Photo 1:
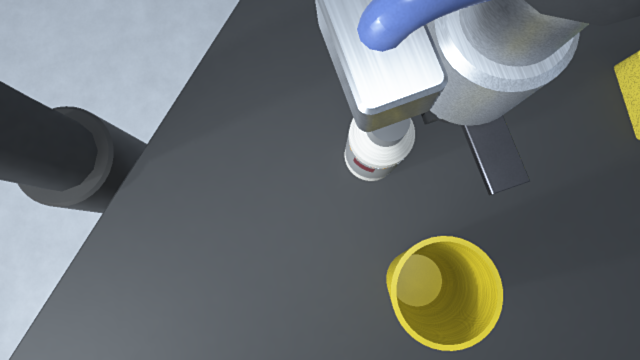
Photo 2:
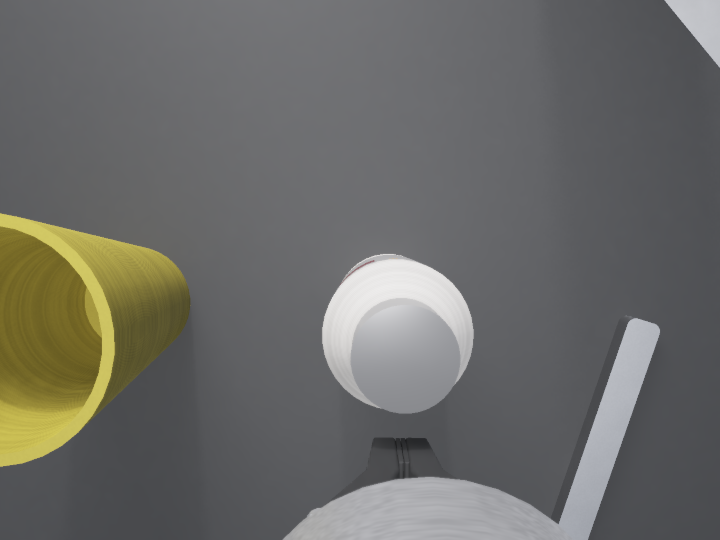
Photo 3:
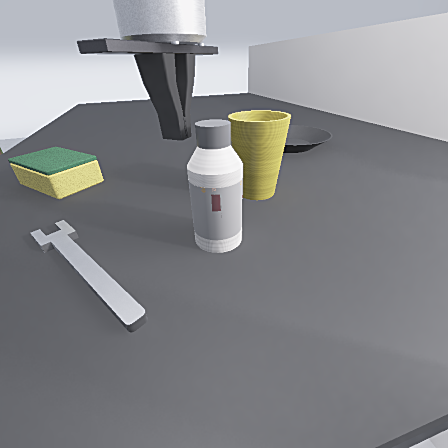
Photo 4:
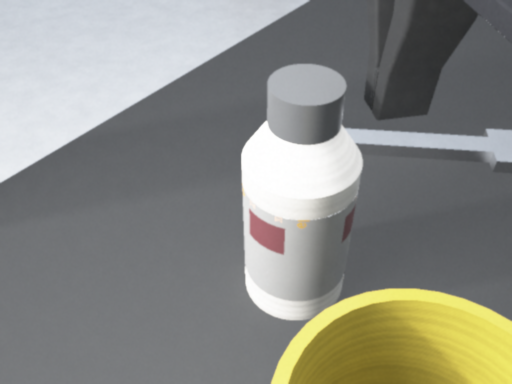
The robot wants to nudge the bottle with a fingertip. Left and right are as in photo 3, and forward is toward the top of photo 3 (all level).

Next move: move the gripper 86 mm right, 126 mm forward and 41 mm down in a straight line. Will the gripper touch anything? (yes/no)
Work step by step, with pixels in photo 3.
Path of the gripper's tip: (177, 137) to (257, 142)
Height above the table: 98 mm to 58 mm
After 78 mm, a finger hits the cup at (237, 120).
Answer: yes
